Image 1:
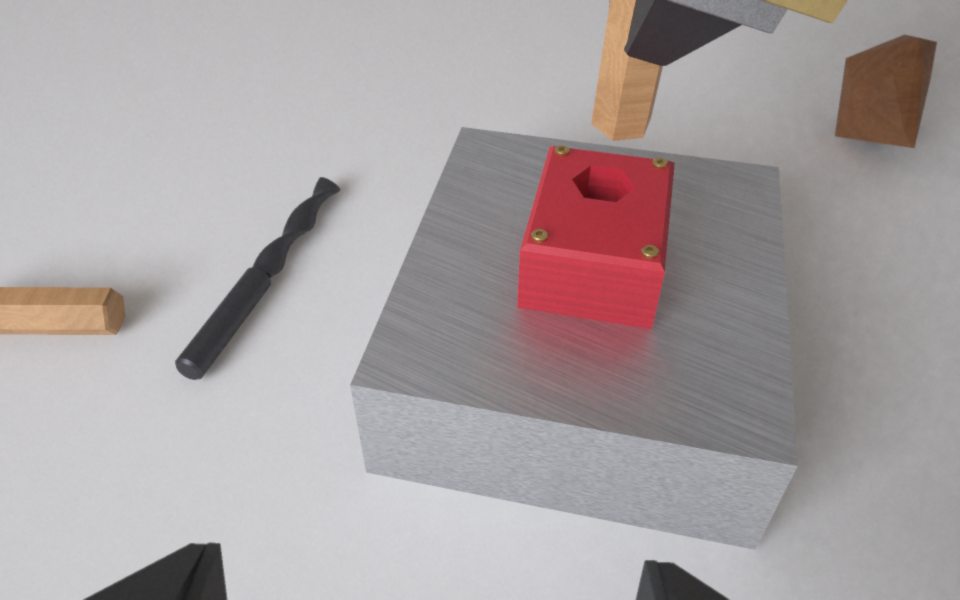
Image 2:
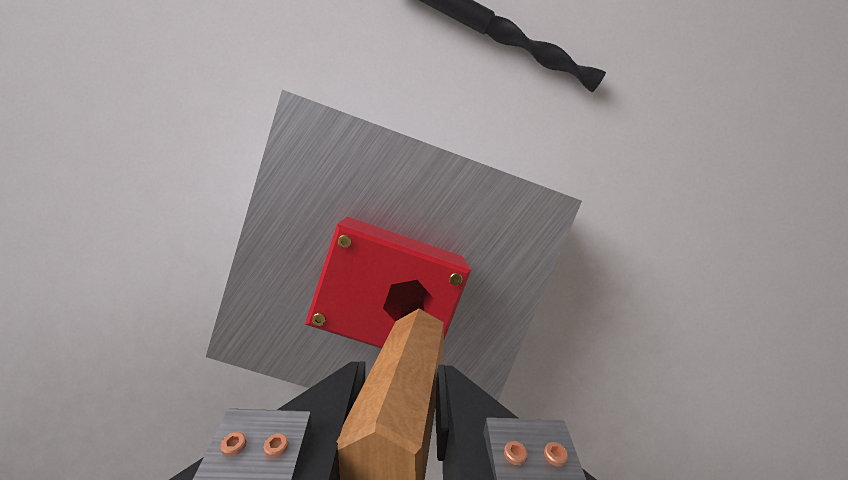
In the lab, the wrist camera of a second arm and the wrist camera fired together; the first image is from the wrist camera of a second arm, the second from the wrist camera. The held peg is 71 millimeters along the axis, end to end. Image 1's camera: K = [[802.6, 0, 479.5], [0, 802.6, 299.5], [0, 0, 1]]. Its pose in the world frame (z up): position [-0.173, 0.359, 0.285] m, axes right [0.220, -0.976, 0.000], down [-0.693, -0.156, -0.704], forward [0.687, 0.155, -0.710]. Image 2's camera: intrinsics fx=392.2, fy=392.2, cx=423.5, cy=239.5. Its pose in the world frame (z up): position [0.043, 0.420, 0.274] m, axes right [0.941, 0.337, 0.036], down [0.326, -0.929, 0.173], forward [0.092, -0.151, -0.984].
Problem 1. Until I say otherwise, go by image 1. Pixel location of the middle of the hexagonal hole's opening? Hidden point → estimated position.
[603, 183]

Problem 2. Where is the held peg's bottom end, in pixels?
[620, 123]

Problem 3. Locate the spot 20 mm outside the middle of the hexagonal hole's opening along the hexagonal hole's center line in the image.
[609, 135]

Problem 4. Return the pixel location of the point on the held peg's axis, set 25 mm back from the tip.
[632, 63]

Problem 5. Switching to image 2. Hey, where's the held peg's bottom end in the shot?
[420, 333]

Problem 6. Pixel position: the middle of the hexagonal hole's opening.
[408, 303]

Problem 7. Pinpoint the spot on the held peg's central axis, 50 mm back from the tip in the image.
[396, 410]

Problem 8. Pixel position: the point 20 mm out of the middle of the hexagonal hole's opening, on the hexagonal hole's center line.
[408, 320]

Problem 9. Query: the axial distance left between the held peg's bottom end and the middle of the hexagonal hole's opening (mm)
21.5 mm

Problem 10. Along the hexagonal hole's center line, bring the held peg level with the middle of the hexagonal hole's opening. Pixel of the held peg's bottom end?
[418, 313]

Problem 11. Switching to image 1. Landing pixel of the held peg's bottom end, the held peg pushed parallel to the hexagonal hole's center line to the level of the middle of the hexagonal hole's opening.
[613, 174]

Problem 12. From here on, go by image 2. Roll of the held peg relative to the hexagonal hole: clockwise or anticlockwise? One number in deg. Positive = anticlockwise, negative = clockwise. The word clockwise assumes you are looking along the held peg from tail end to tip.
21

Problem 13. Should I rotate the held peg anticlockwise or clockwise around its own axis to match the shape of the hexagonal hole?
Clockwise

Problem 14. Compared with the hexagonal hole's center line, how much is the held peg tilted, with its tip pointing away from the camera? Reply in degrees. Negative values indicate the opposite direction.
1

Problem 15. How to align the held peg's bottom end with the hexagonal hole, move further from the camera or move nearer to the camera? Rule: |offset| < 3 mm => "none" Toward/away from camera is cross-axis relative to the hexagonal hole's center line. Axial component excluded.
Nearer

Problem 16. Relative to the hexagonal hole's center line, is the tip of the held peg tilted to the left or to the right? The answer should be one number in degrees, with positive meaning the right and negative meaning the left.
9

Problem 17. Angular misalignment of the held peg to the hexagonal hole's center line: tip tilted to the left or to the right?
Right

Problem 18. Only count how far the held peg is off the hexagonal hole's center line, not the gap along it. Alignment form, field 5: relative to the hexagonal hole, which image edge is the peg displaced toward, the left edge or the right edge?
Right edge

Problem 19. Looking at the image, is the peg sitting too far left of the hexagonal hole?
No
